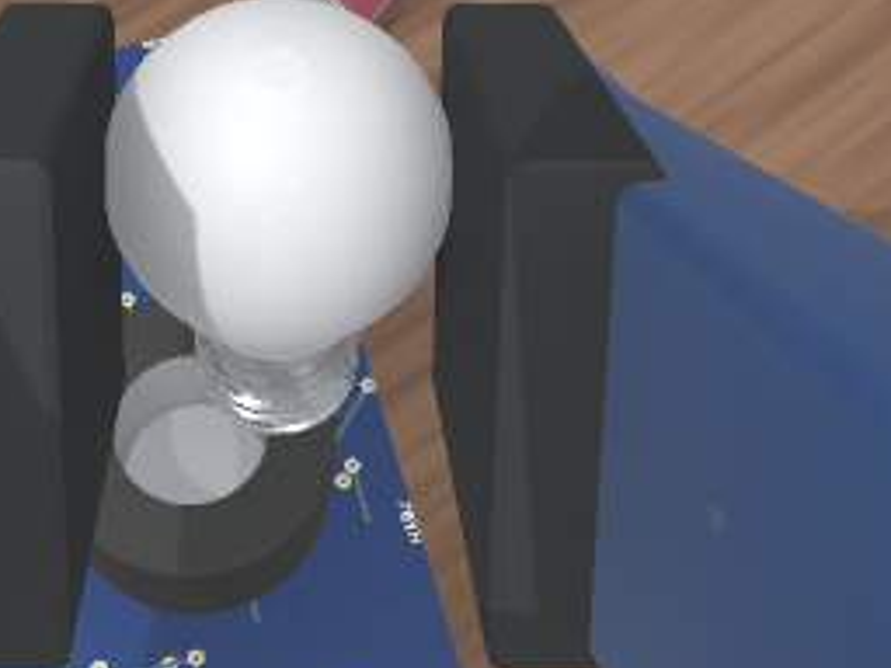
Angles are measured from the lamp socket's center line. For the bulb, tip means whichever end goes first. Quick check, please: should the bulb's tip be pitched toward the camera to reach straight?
No
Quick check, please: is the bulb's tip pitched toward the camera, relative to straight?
Yes
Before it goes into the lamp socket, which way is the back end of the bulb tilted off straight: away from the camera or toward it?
The back end is tilted 6° away from the camera.
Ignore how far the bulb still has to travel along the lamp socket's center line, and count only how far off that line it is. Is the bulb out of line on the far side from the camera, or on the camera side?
On the camera side, 1 mm.
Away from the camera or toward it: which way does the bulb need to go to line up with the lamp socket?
away
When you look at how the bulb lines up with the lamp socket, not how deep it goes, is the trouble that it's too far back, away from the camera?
No
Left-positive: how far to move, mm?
7 mm
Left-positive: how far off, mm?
-7 mm
